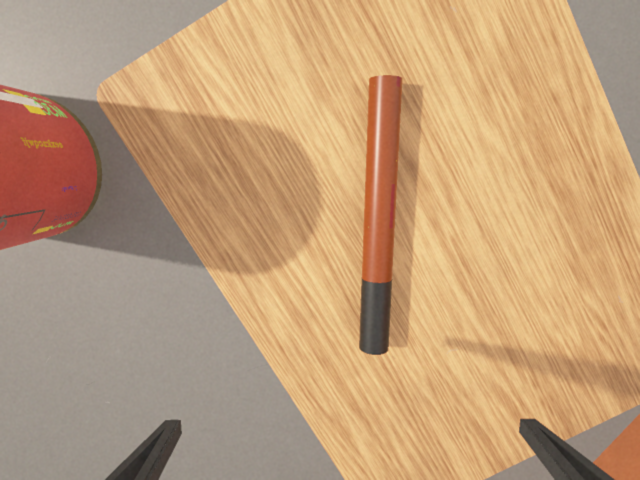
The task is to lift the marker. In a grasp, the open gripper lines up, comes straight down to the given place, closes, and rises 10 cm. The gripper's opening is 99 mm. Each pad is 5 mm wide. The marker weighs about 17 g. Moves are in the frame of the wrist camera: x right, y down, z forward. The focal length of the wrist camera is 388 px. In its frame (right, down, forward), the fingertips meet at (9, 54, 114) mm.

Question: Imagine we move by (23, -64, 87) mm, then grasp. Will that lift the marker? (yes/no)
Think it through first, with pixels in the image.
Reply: Open fingertips: (286, 220) and (477, 220)
Their height above the table: 8 mm
Way in: clear.
The fingers overlap it by 8 mm from their tips.
Width at the pads: 15 mm
Once gripped, the pads press on it about 5° from head-on.
Weight: about 17 g
Center of mass: (379, 223), 1 mm horizontally from the middle of where it's gripped
The pads can hold that.
Answer: yes
